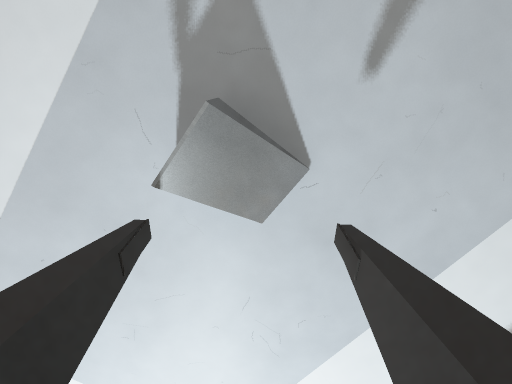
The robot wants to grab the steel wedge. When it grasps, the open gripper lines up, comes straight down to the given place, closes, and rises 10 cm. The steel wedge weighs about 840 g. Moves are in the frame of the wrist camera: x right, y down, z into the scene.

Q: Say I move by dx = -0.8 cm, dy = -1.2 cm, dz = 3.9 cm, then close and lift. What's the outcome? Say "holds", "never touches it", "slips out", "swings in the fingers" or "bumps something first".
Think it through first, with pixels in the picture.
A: Open fingertips: [161, 202] and [306, 206]
Their height above the table: 1.6 cm
Way in: clear.
The fingers overlap it by 1.3 cm from their tips.
They meet a corner or a slope.
That's too steep for friction to hold.
Answer: slips out

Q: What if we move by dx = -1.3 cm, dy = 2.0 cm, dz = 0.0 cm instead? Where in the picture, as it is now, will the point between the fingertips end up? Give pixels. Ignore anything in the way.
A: [220, 266]

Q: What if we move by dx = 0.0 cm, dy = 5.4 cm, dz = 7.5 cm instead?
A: [247, 281]

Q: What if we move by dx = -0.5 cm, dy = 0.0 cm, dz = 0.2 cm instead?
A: [235, 230]

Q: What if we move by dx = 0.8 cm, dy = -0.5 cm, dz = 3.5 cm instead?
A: [257, 215]
